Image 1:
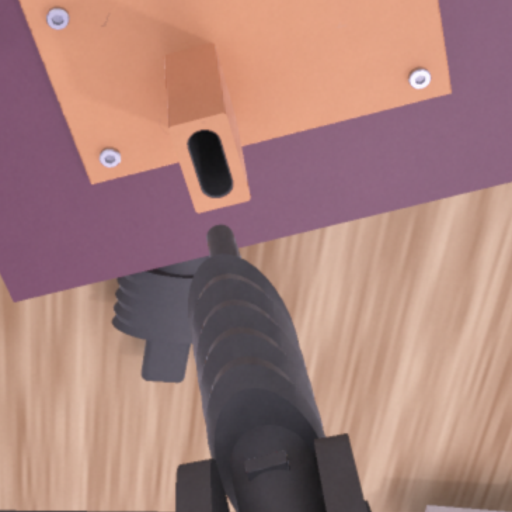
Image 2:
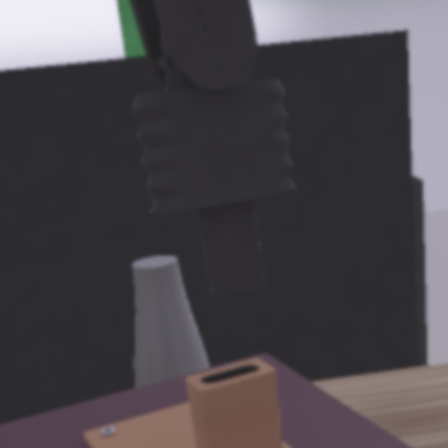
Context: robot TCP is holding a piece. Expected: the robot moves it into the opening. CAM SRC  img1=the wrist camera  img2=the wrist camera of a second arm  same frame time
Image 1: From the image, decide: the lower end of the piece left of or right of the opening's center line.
Right
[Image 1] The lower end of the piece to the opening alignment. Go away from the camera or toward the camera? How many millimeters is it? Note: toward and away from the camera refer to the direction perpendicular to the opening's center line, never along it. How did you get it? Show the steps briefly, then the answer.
Image 1: tip at (226, 254), opening at (210, 164)
Image 2: tip at (238, 291), opening at (230, 373)
Let g be the gap along the axis, d the offset away from image 1's camera, and s the offset to the right in image 1
s ≈ 0.6 mm
In image 1 it looks 13.7 mm out along the axis: 0.56 g + 0.83 d = 13.7
In image 2 it looks 17.2 mm out along the axis: 0.93 g + 0.08 d + 0.37 s = 17.2
Solving: g = 17.9 mm, d = 4.4 mm
So: Toward, 4.4 mm
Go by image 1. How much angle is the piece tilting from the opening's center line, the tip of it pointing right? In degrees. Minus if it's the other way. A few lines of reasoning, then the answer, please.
Tip at (226, 254)
30 mm back along its center line: (259, 403)
If it were straight, that would be at (246, 407)
The difference has a component of 13.2 px right
At about 8.0 px/mm, that's 13.2 / 8.0 = 1.6 mm
Its back end leans asin(1.6 / 30) = 3° that way, so its tip points left
So: -3
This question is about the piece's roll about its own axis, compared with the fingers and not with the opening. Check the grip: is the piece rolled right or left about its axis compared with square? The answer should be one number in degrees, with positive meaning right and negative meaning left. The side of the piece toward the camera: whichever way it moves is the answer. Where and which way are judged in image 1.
-3
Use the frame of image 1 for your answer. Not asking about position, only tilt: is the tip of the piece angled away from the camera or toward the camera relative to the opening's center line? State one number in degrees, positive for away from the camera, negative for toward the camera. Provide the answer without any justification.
1
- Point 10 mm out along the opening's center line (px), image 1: (215, 201)
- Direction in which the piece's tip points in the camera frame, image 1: [-0.09, -0.53, 0.85]
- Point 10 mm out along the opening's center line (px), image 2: (224, 330)
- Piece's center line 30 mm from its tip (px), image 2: (217, 145)
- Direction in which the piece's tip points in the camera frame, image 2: [0.12, 0.94, 0.32]
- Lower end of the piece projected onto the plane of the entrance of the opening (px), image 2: (247, 369)
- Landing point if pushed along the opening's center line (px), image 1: (217, 185)
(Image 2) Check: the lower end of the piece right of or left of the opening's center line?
Right
